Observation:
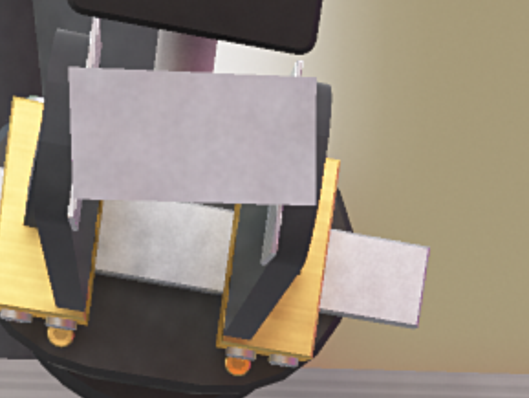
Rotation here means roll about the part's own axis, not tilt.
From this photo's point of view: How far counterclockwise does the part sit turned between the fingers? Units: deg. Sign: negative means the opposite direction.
+9
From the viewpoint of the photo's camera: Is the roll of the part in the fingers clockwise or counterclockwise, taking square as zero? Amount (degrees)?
9 degrees counterclockwise
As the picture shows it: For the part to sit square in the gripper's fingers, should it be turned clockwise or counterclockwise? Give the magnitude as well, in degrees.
9 degrees clockwise
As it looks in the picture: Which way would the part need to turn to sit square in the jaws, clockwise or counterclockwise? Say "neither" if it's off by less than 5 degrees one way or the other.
Clockwise
